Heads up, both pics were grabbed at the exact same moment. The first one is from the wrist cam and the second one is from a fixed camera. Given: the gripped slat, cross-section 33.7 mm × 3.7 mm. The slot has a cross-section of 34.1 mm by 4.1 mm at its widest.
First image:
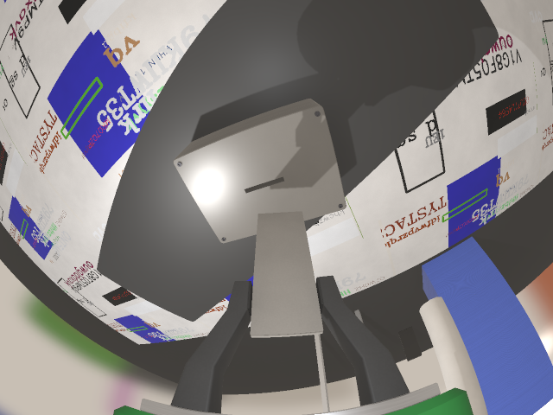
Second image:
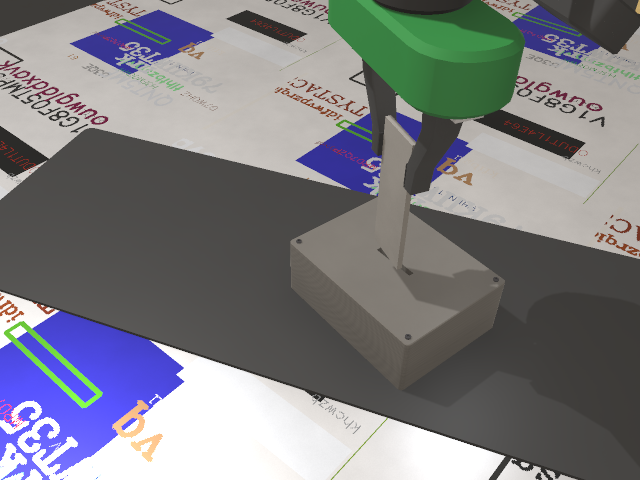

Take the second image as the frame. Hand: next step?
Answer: Roll the gripped slat 15.8° anticlockwise, as seen from its tail end. Move the gripped slat 5.6 mm to the right and 17.3 mm away from the viewer. Then guide it straight in.
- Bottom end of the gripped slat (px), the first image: (280, 214)
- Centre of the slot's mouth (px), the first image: (264, 185)
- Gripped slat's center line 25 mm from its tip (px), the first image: (281, 235)
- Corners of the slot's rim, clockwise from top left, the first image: (244, 189), (283, 176), (284, 181), (246, 193)
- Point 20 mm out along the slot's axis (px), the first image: (263, 197)
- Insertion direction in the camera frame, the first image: [-0.02, -0.55, 0.83]
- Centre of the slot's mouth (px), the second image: (394, 261)
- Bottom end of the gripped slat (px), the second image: (387, 252)
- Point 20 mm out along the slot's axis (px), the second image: (397, 240)
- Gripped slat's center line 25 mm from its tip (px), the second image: (390, 224)
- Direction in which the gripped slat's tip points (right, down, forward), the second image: [-0.02, 0.75, 0.66]
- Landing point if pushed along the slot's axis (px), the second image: (384, 277)
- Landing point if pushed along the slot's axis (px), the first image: (279, 198)
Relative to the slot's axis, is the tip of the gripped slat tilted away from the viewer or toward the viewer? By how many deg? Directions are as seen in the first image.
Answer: 0.0°
